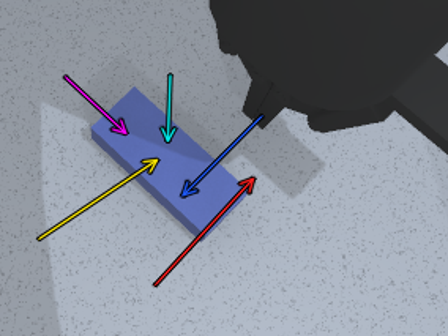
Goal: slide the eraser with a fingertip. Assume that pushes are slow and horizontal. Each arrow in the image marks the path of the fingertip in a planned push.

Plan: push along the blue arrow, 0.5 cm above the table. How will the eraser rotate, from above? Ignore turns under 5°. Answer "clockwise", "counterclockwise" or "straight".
clockwise
